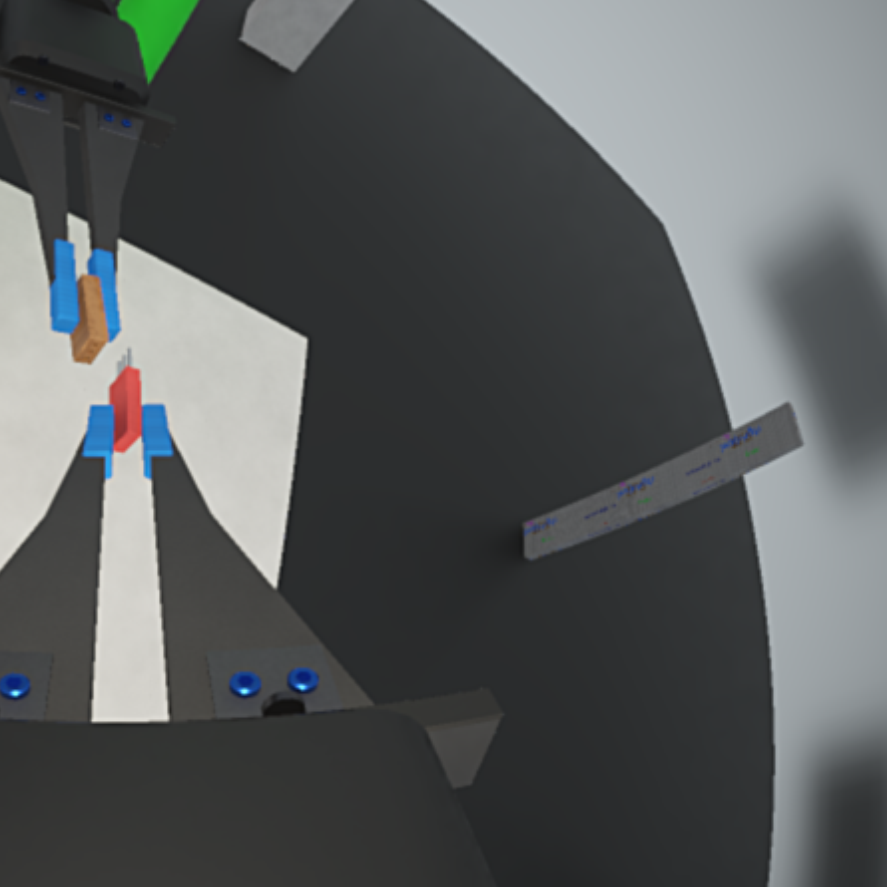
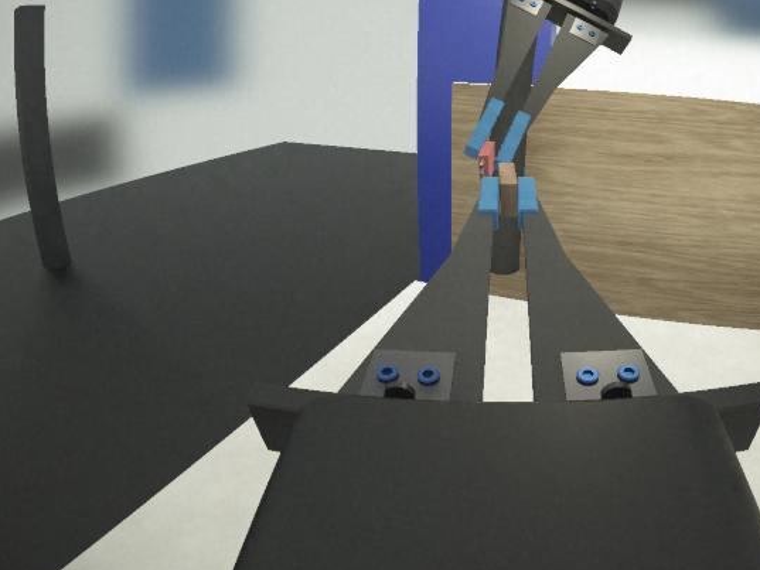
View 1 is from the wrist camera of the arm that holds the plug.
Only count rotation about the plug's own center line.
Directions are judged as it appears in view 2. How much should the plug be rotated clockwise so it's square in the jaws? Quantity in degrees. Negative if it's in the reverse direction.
27
